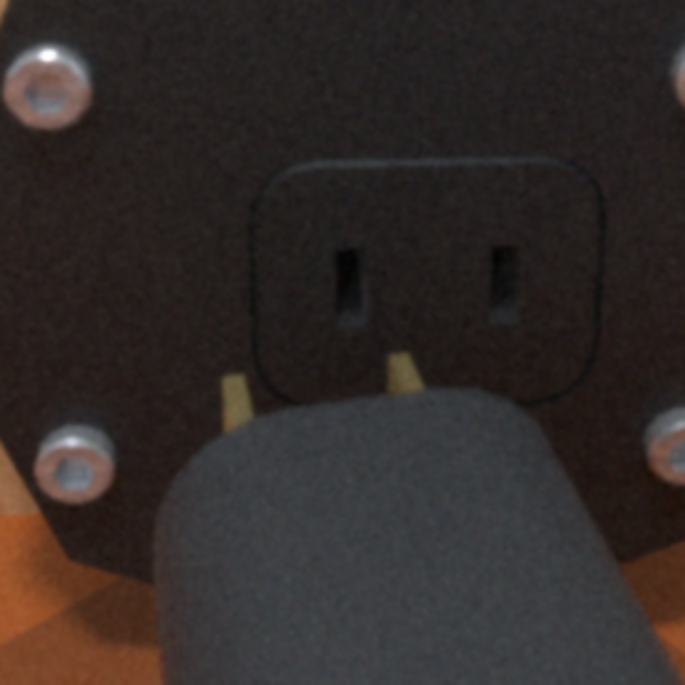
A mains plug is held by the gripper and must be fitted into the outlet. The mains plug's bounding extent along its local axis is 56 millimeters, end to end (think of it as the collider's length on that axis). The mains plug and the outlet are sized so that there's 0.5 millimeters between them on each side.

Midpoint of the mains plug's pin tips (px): (316, 398)
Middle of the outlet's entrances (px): (427, 287)
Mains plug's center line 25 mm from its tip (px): (397, 667)
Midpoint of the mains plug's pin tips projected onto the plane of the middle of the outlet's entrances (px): (315, 340)
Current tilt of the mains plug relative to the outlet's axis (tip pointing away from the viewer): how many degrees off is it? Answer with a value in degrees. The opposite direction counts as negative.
-1.2
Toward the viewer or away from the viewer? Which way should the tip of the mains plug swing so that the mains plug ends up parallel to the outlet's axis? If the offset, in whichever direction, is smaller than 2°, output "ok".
ok
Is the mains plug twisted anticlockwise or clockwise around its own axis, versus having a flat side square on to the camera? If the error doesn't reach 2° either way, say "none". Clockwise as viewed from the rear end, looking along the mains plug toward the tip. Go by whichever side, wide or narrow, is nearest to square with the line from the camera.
Clockwise
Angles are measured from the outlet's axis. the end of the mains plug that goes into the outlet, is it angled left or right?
left
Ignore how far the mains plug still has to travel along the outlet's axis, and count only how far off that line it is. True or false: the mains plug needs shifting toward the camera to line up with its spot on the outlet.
True
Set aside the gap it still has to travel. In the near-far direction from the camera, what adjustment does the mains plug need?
Move it nearer the camera.
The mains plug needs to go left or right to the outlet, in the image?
Right
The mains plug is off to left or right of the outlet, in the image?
Left
